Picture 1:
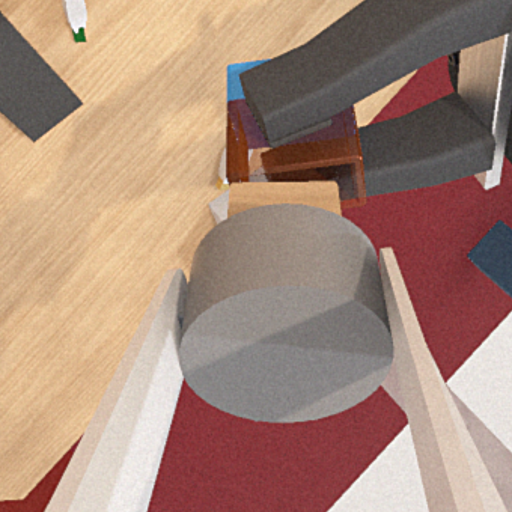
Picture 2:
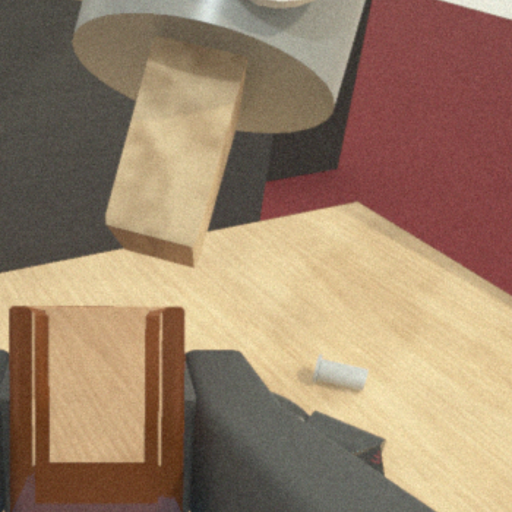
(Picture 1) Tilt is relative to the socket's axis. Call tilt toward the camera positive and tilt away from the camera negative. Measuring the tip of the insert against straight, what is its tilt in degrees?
-15°

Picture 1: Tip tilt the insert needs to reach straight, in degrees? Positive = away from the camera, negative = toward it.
-15°

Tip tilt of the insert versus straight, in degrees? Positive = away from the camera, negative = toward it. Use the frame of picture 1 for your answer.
+15°

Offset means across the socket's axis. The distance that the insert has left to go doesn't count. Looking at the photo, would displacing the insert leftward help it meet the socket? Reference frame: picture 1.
No

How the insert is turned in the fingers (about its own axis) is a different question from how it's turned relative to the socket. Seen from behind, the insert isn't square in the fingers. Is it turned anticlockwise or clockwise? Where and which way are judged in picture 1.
clockwise

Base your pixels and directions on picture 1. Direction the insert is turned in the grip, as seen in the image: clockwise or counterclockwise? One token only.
clockwise

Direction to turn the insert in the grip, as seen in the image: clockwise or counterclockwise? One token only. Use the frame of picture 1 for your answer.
counterclockwise

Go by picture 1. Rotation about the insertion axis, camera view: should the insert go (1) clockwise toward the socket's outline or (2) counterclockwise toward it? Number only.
2

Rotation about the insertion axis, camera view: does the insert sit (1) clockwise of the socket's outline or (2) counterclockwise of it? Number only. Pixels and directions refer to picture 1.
1

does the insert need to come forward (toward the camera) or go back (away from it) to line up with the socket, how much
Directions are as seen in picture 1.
back, 8 mm
